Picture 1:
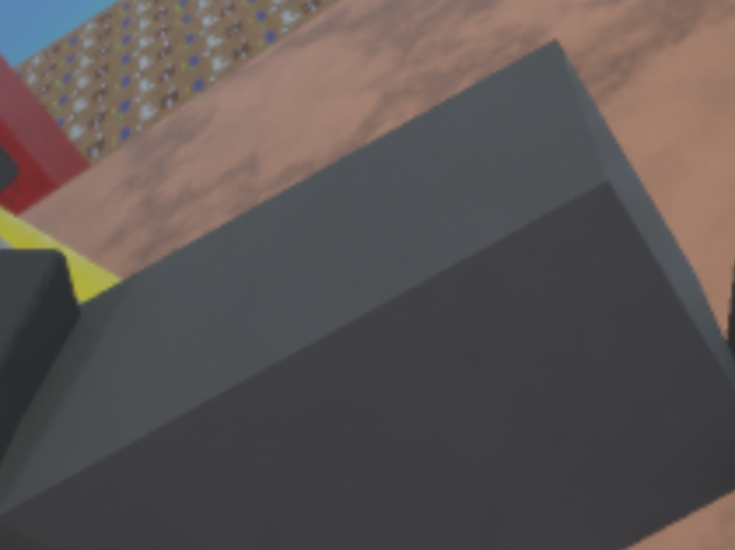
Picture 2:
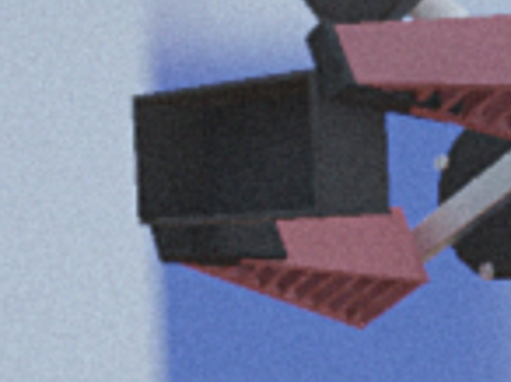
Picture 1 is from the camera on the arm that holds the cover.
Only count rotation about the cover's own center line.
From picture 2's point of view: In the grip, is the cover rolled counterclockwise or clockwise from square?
clockwise
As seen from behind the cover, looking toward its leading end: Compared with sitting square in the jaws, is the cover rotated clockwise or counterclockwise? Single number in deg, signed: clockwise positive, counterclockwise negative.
-29
